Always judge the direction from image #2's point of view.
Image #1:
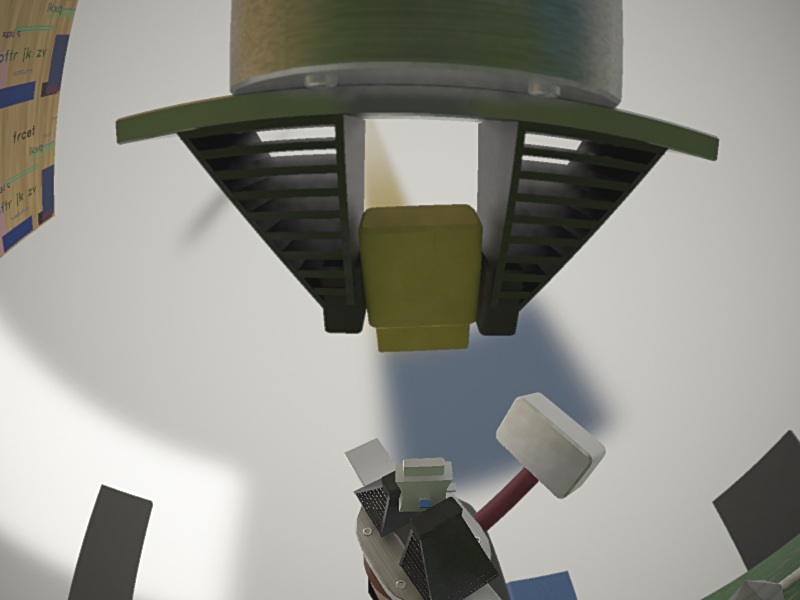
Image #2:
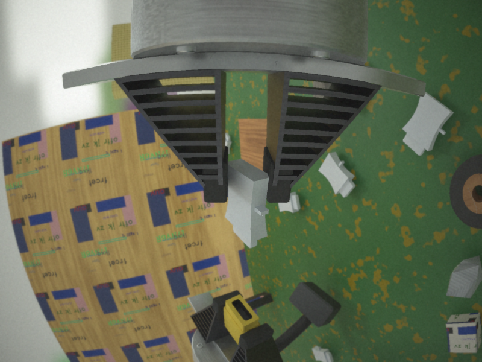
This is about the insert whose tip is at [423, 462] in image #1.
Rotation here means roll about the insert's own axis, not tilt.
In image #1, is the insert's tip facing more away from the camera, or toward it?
toward
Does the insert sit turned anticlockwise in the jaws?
yes
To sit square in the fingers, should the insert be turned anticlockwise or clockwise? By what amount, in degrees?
31 deg clockwise
